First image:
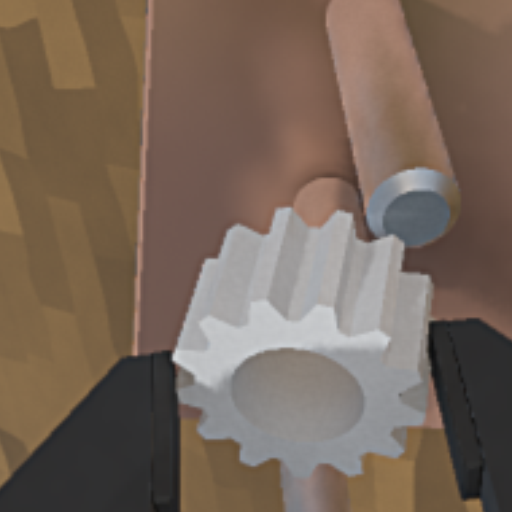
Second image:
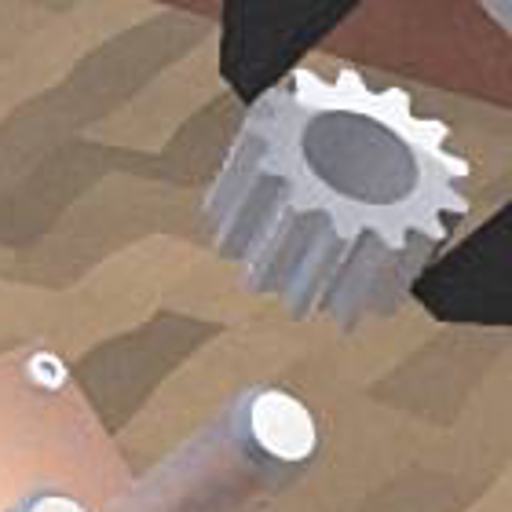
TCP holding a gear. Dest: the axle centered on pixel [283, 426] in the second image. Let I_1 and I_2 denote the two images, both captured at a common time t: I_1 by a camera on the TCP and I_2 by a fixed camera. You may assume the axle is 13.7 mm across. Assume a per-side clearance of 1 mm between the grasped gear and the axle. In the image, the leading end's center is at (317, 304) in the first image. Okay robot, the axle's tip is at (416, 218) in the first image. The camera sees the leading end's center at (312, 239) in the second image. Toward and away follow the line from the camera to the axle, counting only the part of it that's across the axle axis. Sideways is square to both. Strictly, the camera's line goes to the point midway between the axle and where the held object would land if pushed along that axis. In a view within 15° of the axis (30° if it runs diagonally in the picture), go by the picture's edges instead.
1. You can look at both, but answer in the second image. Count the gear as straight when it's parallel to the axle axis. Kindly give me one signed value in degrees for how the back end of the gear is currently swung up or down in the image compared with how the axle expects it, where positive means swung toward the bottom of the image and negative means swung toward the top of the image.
-14°
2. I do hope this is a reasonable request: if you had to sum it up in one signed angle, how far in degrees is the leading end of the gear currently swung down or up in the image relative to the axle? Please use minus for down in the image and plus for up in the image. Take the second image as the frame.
-14°
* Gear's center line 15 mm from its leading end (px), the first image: (298, 391)
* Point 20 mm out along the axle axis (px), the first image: (440, 311)
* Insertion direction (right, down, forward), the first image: [-0.08, -0.74, 0.67]
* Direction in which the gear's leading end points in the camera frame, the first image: [0.16, -0.75, 0.65]
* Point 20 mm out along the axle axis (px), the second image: (367, 358)
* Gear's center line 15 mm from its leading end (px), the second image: (356, 161)
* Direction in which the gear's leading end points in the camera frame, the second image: [-0.30, 0.60, 0.74]
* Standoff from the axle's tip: 21.6 mm
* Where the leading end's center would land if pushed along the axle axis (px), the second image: (224, 316)
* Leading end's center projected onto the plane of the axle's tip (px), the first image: (302, 201)
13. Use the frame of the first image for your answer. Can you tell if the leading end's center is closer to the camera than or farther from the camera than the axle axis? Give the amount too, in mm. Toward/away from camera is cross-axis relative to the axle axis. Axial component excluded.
Closer, 7.2 mm
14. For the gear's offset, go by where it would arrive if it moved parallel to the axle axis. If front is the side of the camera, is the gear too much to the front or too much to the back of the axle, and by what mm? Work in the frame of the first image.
Too much to the front, 7.2 mm.
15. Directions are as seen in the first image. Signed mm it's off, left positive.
15.1 mm
